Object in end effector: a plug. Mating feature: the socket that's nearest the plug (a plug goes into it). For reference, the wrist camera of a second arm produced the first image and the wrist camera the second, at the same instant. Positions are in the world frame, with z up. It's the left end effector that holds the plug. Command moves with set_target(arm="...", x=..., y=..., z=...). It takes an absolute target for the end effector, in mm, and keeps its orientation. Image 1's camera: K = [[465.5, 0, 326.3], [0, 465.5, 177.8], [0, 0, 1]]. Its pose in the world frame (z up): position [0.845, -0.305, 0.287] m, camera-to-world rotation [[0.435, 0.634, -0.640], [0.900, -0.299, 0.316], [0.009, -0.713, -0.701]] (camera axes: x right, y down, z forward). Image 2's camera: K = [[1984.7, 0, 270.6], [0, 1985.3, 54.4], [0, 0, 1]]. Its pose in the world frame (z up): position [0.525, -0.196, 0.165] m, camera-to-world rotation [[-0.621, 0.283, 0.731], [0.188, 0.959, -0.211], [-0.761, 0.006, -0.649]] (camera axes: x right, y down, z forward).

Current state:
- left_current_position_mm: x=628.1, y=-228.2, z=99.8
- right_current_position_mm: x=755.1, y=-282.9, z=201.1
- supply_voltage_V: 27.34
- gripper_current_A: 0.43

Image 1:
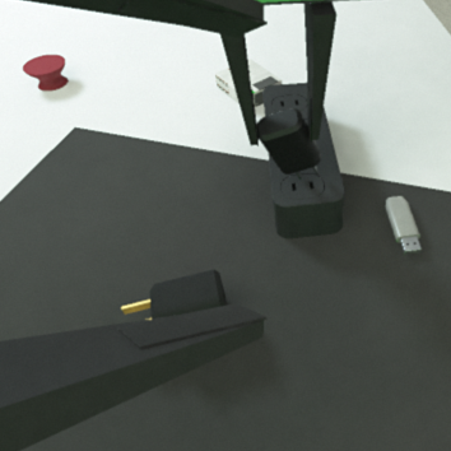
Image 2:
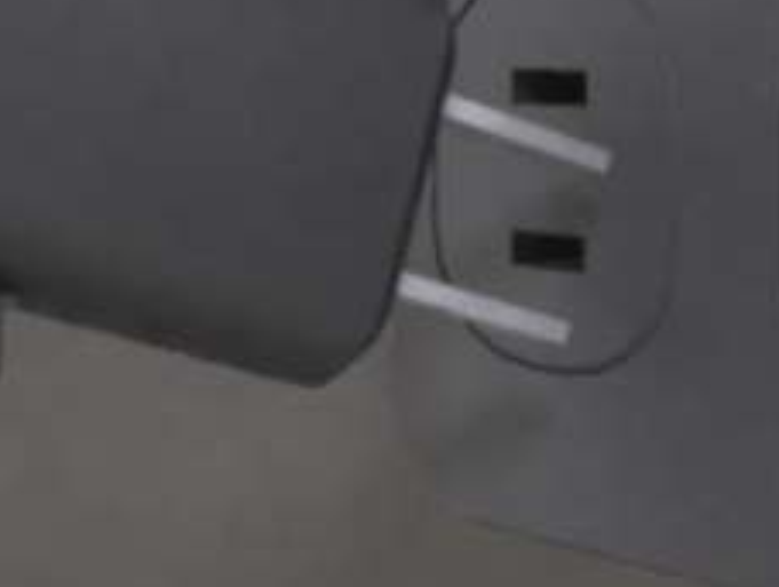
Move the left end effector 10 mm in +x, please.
set_target(arm="left", x=638.1, y=-228.2, z=99.8)
